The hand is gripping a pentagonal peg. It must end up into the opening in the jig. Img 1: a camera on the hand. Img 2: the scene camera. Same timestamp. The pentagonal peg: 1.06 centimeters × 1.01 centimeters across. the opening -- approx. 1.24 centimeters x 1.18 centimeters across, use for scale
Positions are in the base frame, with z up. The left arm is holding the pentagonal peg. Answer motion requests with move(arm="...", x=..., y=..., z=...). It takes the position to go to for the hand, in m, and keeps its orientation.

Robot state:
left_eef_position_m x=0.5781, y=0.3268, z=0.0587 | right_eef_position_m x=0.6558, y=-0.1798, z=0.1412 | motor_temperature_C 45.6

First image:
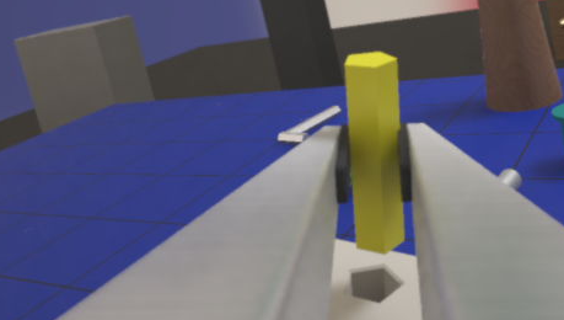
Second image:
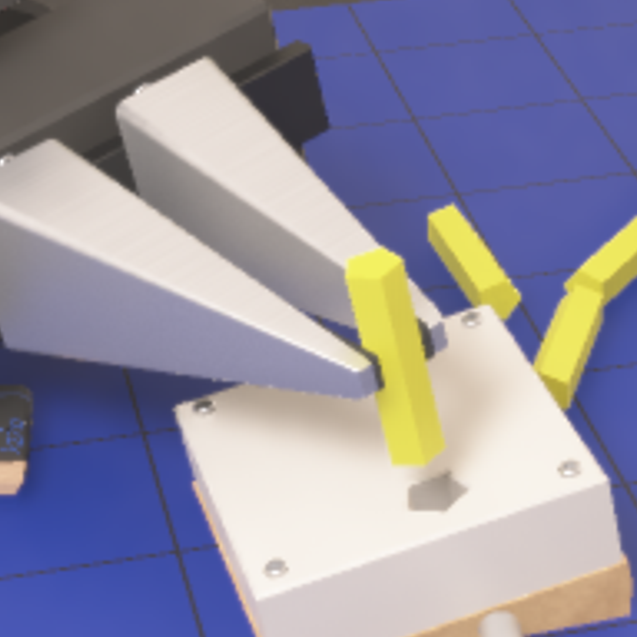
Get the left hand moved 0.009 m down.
move(arm="left", x=0.5781, y=0.3268, z=0.0497)
